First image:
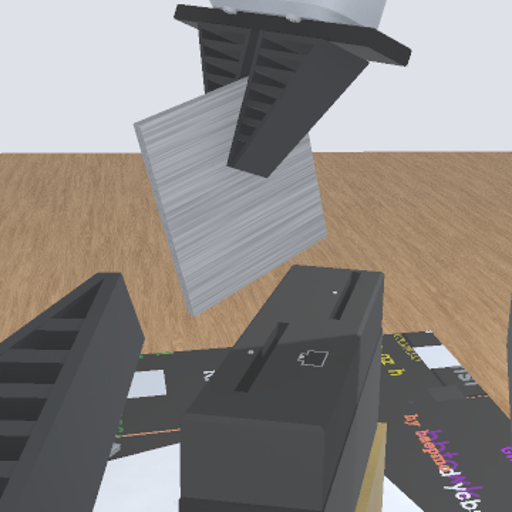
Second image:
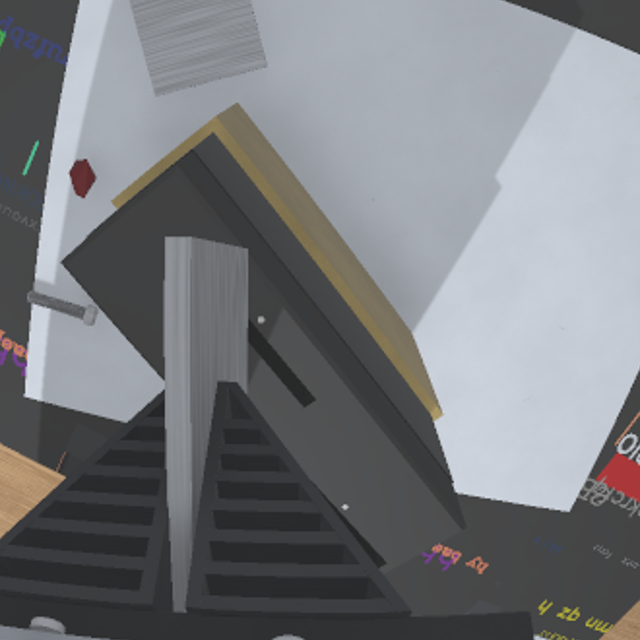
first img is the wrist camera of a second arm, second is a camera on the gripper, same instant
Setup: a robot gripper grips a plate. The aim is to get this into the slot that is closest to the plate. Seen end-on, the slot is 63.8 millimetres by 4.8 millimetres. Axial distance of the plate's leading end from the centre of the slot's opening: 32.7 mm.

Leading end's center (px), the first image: (261, 272)
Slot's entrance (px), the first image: (264, 353)
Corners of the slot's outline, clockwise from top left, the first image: (278, 322), (289, 323), (247, 392), (233, 391)
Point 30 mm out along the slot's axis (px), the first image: (265, 279)
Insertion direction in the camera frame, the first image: [-0.06, 0.97, 0.25]
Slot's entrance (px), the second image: (247, 329)
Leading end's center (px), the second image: (239, 372)
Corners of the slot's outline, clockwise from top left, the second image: (173, 252), (186, 242), (316, 400), (304, 408)
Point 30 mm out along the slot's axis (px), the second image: (239, 373)
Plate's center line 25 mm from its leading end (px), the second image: (224, 390)
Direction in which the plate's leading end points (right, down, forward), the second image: [0.06, -0.09, 0.99]
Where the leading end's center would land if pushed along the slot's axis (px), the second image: (248, 324)
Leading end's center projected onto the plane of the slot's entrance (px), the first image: (260, 354)
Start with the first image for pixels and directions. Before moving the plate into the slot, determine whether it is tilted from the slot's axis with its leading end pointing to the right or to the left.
Right
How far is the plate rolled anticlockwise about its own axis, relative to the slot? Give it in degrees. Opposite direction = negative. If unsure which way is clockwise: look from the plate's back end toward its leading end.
-37
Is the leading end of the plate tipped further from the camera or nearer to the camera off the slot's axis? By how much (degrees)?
13° further
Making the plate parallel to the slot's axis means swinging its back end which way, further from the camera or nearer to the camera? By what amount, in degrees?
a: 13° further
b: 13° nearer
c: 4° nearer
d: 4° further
a
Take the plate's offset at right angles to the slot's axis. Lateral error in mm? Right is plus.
-1 mm
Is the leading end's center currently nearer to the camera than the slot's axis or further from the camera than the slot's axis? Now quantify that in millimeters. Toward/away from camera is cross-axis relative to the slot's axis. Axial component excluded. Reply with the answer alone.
1 mm nearer
